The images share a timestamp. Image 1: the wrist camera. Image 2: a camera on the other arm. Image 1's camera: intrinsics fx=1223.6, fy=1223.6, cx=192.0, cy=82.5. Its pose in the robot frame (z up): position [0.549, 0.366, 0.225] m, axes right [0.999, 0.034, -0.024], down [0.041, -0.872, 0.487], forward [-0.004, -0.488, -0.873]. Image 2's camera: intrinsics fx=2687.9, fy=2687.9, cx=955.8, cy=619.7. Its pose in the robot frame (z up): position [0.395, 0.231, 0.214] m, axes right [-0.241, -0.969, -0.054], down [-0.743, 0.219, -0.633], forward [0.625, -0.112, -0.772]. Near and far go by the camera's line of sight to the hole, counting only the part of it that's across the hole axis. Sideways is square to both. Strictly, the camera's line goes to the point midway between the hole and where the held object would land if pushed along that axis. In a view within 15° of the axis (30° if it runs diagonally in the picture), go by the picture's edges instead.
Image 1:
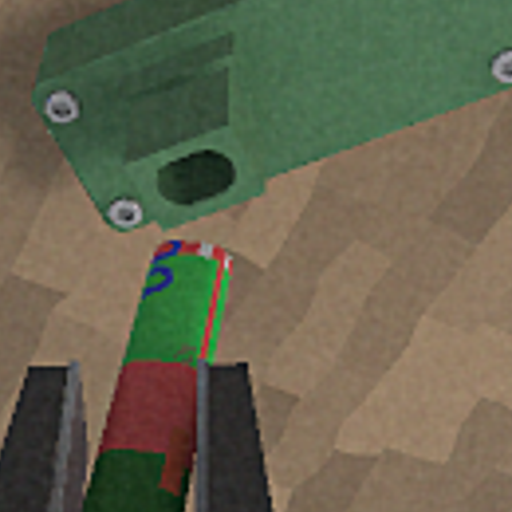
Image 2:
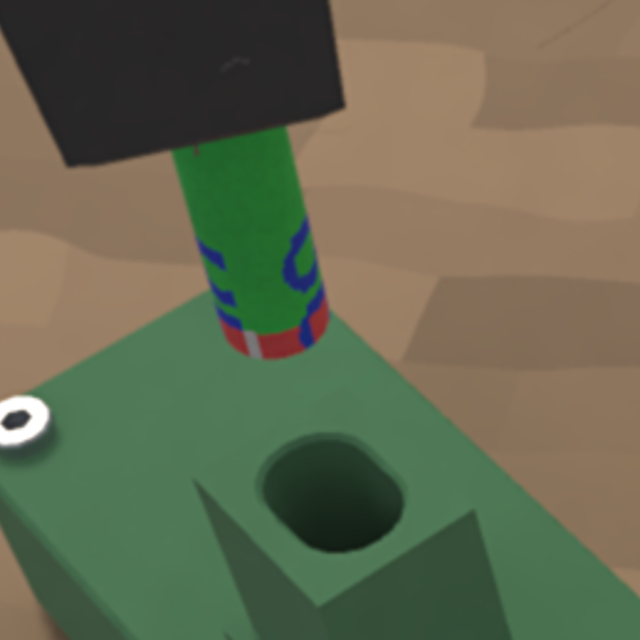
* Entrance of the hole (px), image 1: [194, 179]
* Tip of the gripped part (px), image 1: [192, 260]
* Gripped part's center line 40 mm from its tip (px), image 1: [142, 472]
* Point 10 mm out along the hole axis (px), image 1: [193, 214]
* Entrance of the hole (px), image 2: [331, 491]
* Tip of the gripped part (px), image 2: [271, 298]
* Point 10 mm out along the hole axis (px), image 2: [301, 405]
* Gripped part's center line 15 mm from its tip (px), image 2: [235, 159]
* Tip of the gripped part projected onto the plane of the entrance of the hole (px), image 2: [337, 489]
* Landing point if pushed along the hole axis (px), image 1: [195, 182]

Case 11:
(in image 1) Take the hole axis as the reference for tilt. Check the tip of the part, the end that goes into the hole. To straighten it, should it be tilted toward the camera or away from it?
Away from it

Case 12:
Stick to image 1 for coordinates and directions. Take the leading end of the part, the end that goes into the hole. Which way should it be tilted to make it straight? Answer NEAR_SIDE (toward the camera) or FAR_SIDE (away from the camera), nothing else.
FAR_SIDE

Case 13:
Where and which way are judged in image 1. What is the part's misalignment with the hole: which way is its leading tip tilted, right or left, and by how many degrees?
Right, 7 degrees

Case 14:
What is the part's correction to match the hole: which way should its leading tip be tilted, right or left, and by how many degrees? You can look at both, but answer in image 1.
Left, 7 degrees

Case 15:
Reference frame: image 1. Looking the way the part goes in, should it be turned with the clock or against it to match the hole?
Against it

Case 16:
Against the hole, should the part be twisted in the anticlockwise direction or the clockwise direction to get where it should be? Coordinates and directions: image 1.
anticlockwise

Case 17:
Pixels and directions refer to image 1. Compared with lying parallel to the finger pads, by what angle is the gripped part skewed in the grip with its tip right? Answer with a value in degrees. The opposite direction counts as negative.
8

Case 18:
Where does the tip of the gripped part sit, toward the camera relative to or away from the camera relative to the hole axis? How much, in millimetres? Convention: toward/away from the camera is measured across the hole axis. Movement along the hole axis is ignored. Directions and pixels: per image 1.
0 mm

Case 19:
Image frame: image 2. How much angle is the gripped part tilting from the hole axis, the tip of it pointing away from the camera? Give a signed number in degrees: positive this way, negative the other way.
8

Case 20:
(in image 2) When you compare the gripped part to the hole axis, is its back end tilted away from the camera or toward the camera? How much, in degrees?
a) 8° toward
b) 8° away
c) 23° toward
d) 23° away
a
